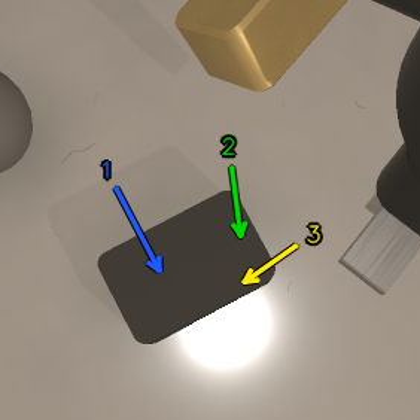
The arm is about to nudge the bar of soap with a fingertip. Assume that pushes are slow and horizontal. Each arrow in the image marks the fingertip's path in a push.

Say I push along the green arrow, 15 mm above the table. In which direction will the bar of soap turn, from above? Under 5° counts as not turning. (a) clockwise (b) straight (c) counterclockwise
a
